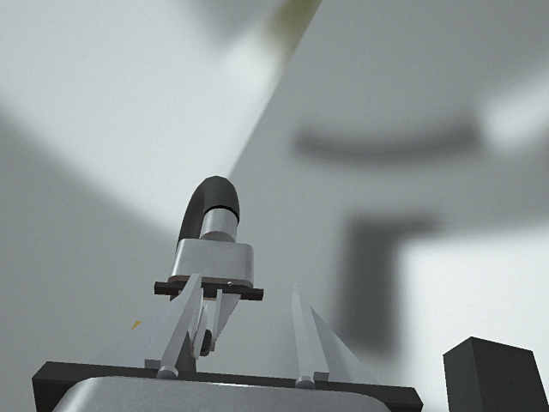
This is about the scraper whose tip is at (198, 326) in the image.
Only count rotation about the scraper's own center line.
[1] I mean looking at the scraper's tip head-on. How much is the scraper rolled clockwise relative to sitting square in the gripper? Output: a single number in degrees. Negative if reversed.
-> 7
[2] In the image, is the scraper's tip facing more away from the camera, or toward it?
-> Toward
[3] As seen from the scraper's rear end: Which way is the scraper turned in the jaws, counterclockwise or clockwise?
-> Counterclockwise
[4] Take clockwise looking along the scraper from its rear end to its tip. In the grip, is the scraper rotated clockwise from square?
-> No
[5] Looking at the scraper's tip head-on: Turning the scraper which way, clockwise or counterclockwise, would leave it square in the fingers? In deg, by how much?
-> 7° counterclockwise
